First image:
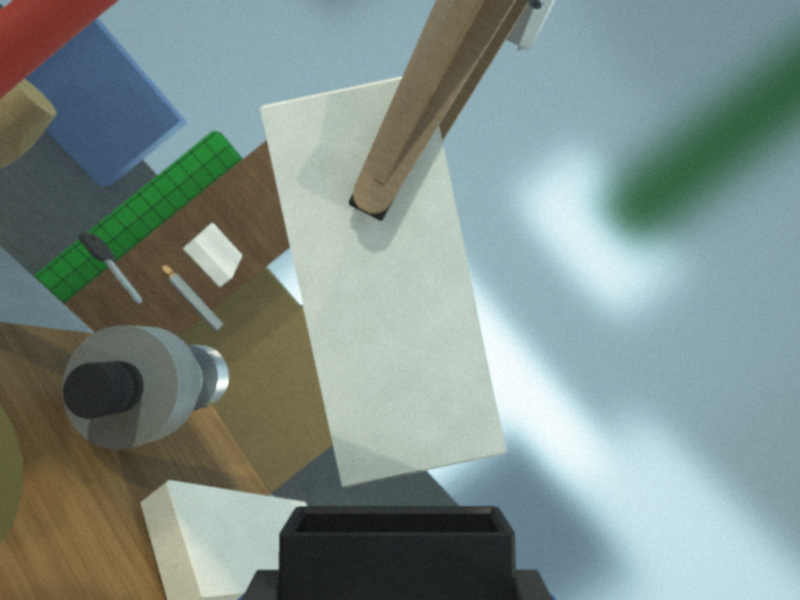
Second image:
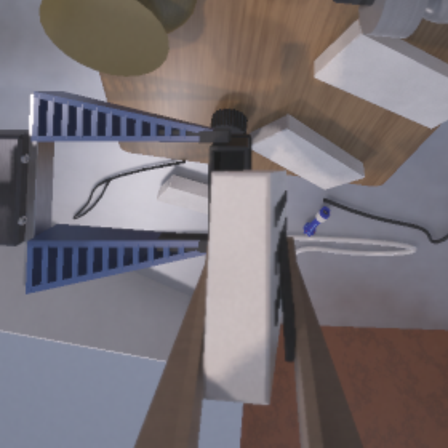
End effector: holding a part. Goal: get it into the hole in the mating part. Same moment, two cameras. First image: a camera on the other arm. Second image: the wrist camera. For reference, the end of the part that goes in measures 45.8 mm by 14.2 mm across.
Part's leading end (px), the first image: (423, 463)
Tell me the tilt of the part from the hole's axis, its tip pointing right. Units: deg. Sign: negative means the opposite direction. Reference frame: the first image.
+12
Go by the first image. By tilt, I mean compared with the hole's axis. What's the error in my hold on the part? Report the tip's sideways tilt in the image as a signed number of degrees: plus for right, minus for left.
12°
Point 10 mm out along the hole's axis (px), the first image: (397, 476)
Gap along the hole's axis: 8.2 mm
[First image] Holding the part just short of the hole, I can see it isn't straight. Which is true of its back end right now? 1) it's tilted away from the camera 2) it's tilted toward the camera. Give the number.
2
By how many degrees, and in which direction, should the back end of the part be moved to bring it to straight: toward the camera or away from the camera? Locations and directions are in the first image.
7°, away from the camera
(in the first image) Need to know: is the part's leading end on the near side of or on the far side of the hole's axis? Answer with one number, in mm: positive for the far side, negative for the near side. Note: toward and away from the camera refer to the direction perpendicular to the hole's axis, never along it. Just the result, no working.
+22.8
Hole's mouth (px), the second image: (228, 197)
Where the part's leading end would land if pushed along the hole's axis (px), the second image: (271, 212)
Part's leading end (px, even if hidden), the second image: (272, 218)
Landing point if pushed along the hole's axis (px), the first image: (423, 492)
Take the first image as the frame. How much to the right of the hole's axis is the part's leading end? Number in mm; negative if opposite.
+6.9
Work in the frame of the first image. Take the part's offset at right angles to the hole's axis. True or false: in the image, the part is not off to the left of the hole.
True
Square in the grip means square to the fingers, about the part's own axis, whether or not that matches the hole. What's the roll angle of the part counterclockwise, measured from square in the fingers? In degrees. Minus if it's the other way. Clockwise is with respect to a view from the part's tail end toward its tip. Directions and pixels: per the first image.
-1
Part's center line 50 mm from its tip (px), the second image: (262, 235)
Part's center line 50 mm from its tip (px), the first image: (387, 291)
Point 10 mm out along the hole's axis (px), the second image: (226, 203)
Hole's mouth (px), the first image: (397, 519)
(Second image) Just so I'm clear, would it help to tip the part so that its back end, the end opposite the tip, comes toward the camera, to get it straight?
No
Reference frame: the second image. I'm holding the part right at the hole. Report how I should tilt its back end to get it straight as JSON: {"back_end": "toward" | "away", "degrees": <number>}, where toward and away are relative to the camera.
{"back_end": "away", "degrees": 12}
